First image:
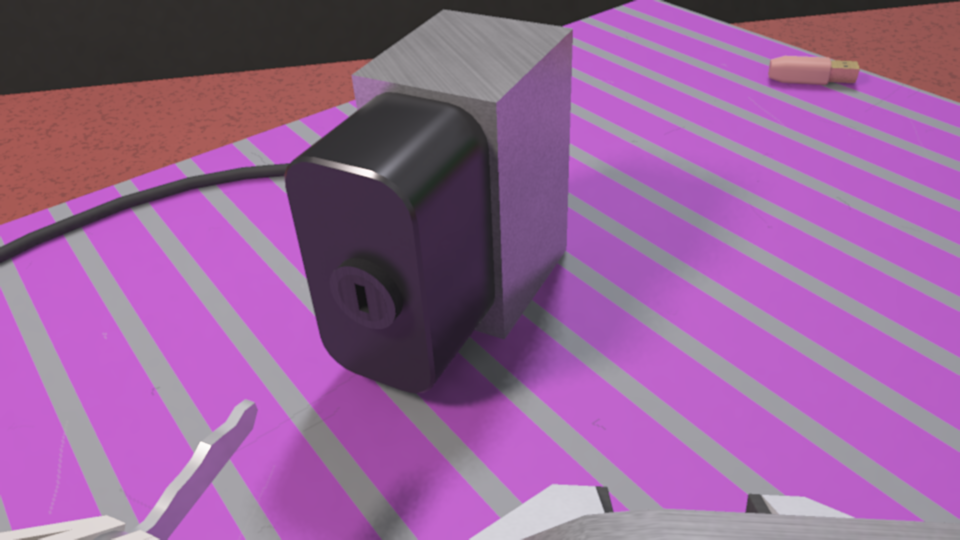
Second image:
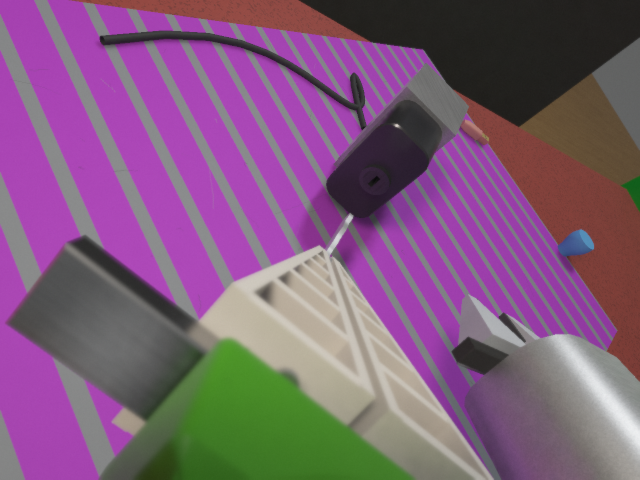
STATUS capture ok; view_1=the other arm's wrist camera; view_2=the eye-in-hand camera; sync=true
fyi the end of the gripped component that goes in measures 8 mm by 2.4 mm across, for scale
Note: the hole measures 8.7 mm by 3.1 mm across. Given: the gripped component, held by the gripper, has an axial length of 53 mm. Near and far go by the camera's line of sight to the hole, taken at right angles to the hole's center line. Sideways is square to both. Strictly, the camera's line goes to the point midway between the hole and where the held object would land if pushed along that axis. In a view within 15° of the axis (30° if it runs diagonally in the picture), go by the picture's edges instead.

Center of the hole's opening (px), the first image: (361, 298)
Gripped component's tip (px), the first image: (251, 404)
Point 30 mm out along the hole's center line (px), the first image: (285, 380)
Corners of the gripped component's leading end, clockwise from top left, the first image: (245, 399), (254, 402), (258, 409), (248, 406)
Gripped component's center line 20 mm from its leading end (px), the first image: (189, 482)
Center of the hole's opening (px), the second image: (374, 181)
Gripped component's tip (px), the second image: (350, 215)
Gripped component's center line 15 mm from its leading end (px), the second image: (339, 233)
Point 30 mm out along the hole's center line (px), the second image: (356, 208)
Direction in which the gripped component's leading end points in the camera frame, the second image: [0.43, -0.65, 0.63]
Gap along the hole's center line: 39.6 mm
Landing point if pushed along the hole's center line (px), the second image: (374, 178)
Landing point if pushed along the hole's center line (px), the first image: (358, 292)

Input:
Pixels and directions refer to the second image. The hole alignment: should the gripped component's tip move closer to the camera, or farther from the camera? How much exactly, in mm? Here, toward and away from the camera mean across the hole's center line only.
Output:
1.8 mm farther

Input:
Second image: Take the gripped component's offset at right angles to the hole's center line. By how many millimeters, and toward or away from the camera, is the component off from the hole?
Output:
1.8 mm toward the camera.

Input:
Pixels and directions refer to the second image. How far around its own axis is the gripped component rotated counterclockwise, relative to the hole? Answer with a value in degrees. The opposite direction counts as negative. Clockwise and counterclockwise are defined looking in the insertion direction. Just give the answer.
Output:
0.0

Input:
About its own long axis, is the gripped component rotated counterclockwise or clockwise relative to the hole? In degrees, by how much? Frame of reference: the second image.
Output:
0.0°

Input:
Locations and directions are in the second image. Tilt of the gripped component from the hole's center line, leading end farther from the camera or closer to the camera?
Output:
Closer

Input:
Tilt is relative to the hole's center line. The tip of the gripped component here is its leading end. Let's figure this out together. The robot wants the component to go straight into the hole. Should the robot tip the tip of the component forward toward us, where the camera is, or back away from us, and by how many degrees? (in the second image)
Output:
Back away from us, 5.2 degrees.
